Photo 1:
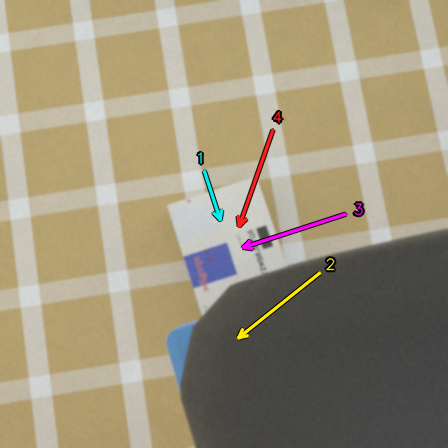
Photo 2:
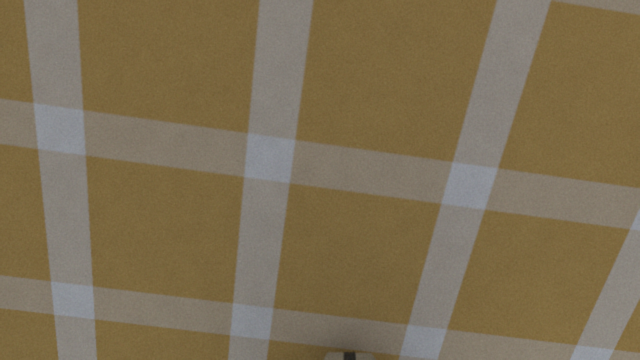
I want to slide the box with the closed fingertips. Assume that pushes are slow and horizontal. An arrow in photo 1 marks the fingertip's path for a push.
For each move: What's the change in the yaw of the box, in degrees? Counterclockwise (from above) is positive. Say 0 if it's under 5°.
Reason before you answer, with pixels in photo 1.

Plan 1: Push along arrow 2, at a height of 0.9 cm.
Center of mass: (231, 252)
Path: (319, 273) to (238, 337)
Looking along the push, its line passes 4.4 cm left of the center of mass.
Pushing on the left turns it clockwise.
Answer: -46
